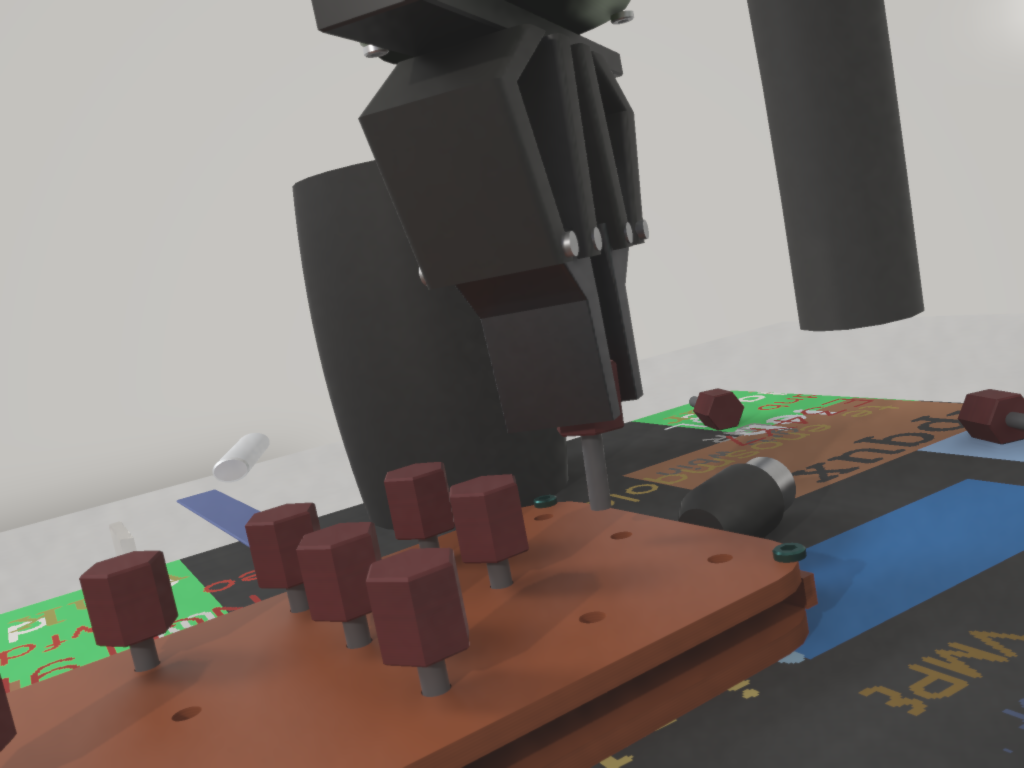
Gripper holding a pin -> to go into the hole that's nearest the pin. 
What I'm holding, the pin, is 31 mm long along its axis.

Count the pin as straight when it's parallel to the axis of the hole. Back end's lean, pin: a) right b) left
a
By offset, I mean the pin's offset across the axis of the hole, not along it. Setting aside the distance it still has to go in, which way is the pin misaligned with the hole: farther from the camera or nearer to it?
Nearer
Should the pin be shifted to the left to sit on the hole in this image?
No
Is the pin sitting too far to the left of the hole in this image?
Yes
